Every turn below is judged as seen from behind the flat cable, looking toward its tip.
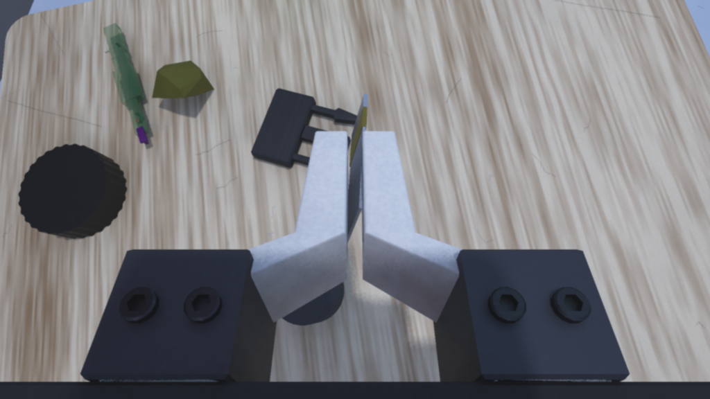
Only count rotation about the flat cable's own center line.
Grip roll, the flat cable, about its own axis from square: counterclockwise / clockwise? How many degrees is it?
12.2 degrees clockwise
